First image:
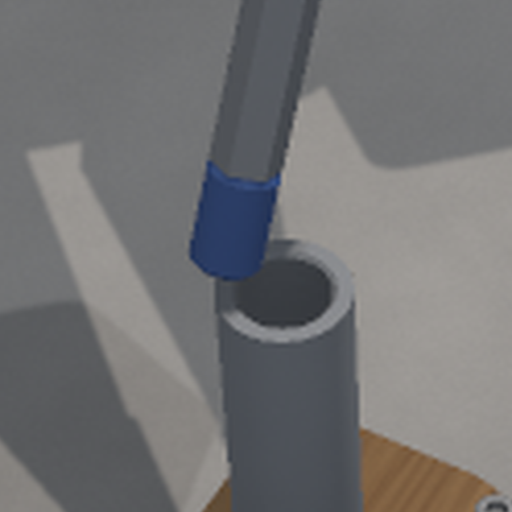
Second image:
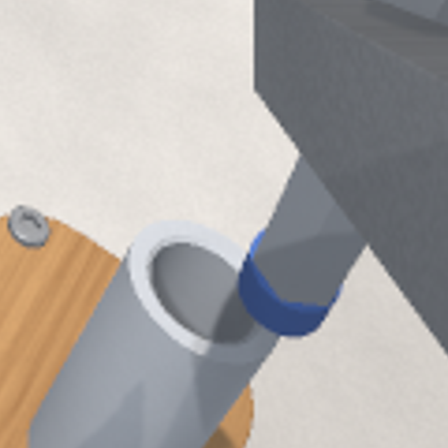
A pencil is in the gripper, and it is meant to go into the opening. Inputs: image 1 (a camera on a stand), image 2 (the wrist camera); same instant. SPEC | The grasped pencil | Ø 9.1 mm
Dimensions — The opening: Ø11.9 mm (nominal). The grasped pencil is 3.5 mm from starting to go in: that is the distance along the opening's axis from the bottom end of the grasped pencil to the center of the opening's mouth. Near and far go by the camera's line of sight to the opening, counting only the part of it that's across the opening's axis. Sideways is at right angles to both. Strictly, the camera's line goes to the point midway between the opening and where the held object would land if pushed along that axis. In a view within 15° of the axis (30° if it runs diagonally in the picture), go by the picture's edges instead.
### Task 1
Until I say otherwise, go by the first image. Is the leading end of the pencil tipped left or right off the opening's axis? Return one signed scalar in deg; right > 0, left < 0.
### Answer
-14.4
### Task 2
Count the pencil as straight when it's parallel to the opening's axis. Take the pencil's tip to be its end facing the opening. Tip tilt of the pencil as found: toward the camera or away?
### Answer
As found, the tip is tilted 15.0° toward the camera.
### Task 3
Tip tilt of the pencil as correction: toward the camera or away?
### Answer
As correction, the tip should be tilted 15.0° away from the camera.
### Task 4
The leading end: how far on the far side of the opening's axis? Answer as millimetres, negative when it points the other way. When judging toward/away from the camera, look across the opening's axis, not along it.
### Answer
1.4
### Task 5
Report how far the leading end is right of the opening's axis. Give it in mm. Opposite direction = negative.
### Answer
-7.1
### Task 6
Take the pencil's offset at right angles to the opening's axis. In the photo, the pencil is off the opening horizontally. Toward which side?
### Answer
The left side
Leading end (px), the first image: (223, 265)
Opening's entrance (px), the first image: (284, 289)
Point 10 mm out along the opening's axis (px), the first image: (280, 230)
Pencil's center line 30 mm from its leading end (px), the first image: (271, 45)
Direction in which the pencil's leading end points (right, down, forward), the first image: [-0.18, 0.91, 0.37]
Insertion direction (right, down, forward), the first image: [0.06, 0.79, 0.60]
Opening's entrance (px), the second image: (204, 288)
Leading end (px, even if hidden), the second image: (280, 296)
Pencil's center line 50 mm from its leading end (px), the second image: (350, 165)
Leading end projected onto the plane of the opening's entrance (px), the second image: (270, 311)
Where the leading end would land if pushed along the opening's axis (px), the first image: (225, 285)
